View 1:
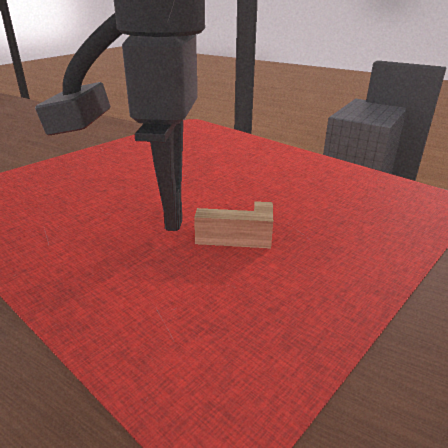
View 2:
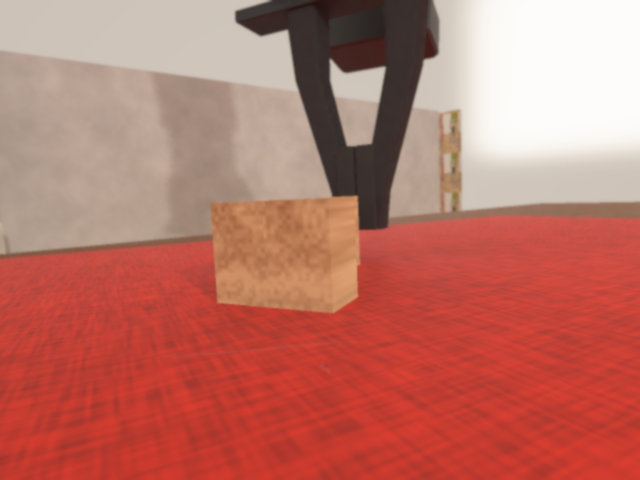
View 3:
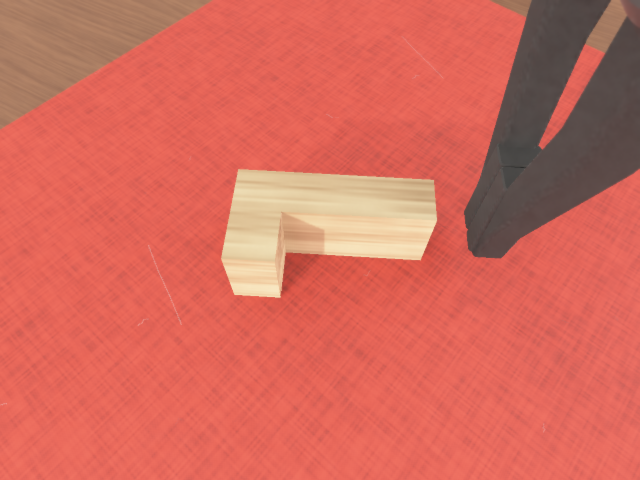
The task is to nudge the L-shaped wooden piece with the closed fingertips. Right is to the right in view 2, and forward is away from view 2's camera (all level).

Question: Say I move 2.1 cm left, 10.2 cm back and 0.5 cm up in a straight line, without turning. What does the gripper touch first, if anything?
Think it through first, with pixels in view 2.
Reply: Path of the gripper's tip: (362, 228) to (315, 245)
Height above the table: 1.4 cm to 1.8 cm
After 1.6 cm, a finger hits the L-shaped wooden piece at (335, 230).
Answer: The L-shaped wooden piece
